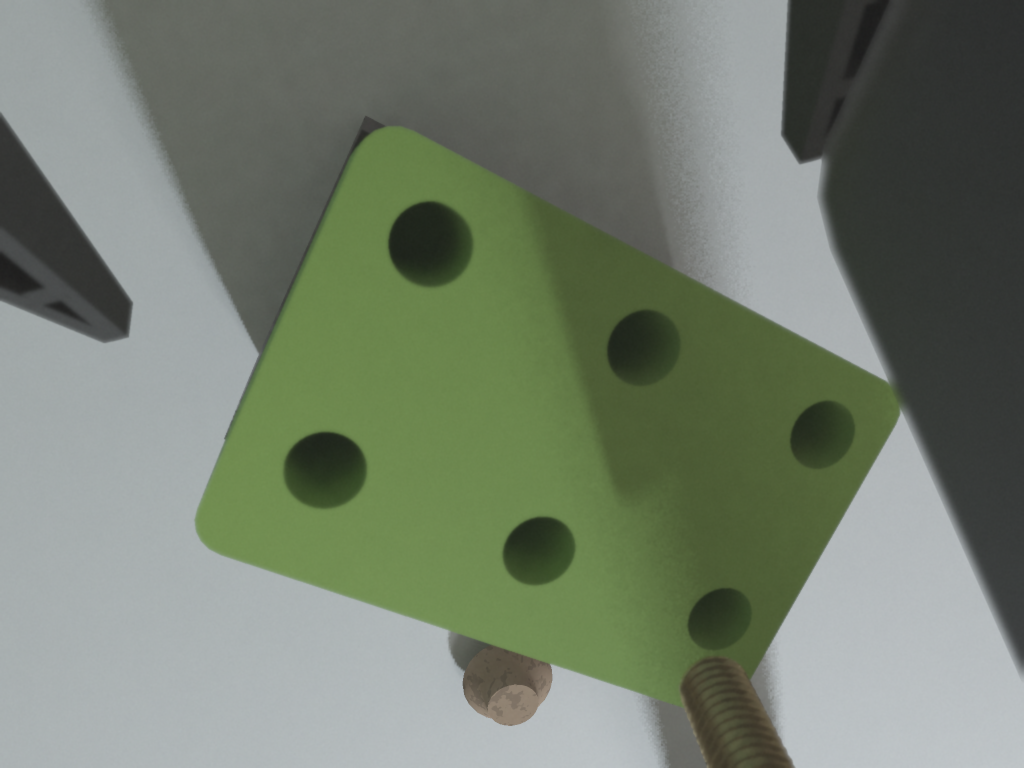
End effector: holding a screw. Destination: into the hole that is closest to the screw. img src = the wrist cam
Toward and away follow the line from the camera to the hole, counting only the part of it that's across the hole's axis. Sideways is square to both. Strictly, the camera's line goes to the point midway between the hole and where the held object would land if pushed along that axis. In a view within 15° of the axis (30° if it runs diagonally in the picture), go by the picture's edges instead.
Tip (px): x=712, y=684
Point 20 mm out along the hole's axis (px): x=775, y=682
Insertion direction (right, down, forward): [-0.21, -0.25, 0.95]
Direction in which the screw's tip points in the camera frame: [-0.03, -0.25, 0.97]
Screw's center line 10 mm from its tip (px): x=730, y=723
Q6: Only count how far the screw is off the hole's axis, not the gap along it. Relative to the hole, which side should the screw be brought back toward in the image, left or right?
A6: Right
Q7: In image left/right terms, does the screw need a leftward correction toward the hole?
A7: No
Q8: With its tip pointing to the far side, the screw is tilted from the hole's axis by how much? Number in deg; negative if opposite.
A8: +6.5
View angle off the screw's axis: 37.8°
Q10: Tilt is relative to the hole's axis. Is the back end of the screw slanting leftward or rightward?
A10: It slants leftward.
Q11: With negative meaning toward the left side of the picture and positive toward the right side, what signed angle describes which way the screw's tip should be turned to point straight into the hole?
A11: -8.0°
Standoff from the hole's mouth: 15.8 mm
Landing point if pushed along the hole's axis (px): x=675, y=634
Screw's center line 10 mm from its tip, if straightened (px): x=741, y=722
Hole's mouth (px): x=719, y=619
